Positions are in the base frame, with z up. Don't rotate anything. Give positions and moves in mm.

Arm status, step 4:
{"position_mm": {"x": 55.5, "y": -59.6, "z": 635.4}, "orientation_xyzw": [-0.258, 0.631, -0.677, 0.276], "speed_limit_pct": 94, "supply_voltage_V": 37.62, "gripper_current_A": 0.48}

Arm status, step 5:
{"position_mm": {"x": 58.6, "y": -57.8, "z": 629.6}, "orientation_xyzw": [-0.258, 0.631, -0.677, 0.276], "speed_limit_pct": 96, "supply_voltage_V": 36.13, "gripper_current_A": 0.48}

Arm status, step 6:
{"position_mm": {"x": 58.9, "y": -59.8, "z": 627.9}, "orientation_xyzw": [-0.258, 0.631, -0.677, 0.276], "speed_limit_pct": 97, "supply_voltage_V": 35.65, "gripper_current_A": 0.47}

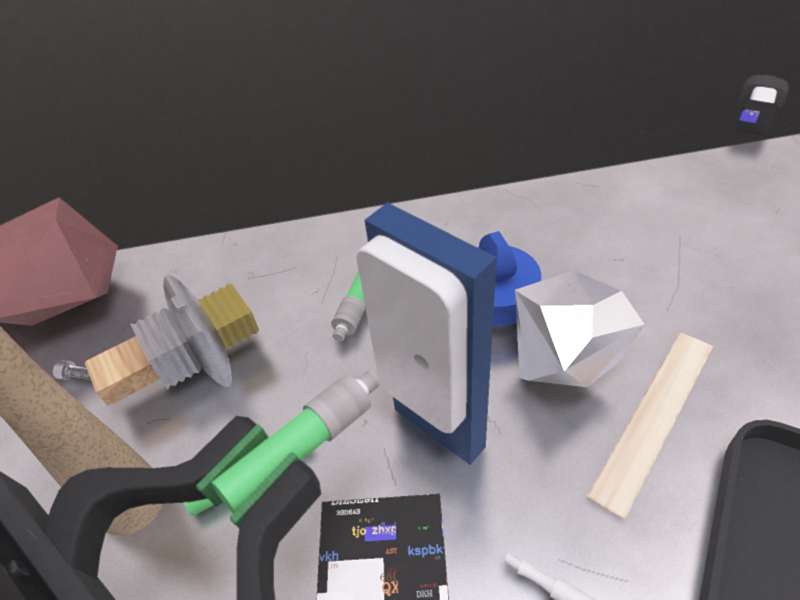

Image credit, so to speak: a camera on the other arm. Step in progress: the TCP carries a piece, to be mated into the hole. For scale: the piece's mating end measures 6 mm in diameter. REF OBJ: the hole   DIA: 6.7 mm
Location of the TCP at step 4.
{"x": 55.5, "y": -59.6, "z": 635.4}
